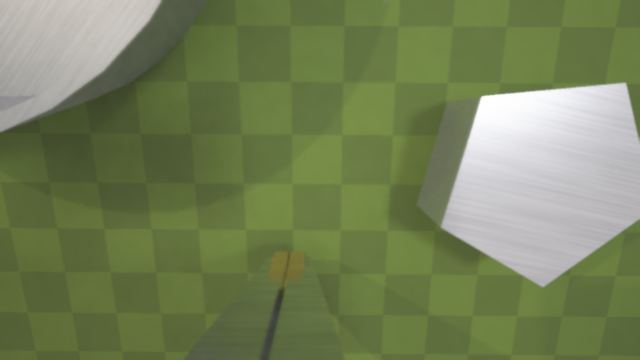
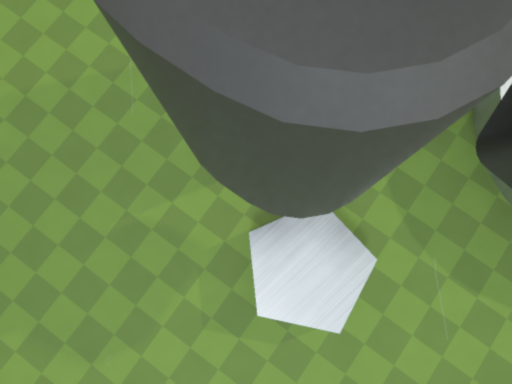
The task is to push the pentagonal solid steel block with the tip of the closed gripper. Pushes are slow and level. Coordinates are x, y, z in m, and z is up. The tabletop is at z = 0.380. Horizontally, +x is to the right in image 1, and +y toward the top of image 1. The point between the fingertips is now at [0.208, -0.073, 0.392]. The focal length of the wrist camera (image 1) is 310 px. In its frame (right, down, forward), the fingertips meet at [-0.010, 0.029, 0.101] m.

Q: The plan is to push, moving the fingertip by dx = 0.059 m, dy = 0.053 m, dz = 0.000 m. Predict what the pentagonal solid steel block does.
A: It slides, and turns clockwise by about 25° (seen from above).
